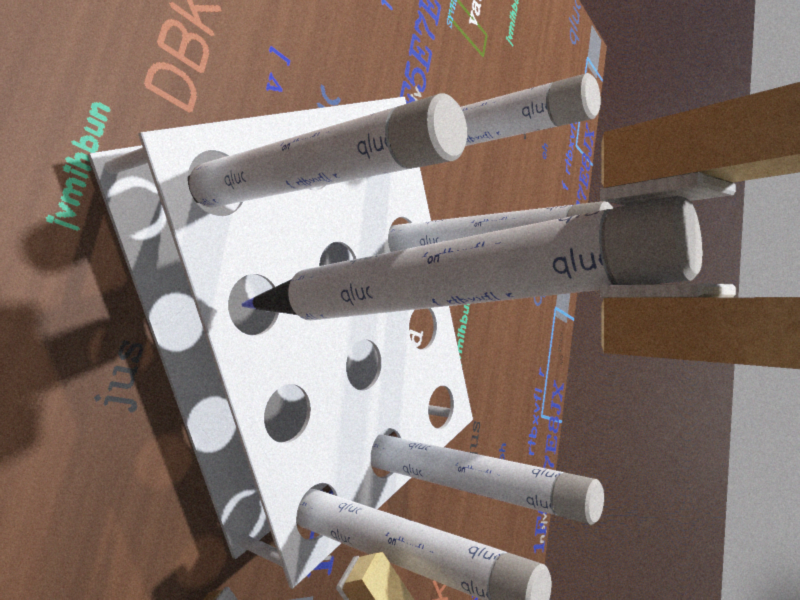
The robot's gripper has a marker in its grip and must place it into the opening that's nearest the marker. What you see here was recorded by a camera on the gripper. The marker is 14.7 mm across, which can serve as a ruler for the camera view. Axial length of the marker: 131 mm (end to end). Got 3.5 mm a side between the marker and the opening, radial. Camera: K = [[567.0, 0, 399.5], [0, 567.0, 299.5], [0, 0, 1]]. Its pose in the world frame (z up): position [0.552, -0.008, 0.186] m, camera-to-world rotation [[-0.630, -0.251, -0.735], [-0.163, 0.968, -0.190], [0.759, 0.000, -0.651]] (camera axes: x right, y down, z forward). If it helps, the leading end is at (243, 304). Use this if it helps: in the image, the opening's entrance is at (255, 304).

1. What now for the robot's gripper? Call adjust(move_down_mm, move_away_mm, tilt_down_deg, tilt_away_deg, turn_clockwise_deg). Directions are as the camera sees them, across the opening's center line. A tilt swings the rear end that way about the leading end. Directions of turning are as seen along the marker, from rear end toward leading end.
adjust(0.0, 12.5, 5, 0, 0)

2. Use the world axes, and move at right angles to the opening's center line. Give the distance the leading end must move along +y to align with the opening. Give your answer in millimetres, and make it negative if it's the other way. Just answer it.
-3

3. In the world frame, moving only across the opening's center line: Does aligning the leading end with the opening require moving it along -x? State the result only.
Yes

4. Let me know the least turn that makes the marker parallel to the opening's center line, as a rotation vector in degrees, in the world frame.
[-5, -1, 0]

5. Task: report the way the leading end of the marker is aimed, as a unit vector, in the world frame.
[-0.02, 0.09, -1.00]

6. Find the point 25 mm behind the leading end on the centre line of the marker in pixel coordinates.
(293, 297)

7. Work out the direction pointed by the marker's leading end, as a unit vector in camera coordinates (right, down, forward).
[-0.76, 0.09, 0.65]

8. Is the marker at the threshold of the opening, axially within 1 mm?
No

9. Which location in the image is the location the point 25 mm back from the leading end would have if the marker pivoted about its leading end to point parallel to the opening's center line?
(293, 305)

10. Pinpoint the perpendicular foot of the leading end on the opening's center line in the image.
(275, 304)

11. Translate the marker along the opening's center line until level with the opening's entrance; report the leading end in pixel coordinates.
(223, 304)

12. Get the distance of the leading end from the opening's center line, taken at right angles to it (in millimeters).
13
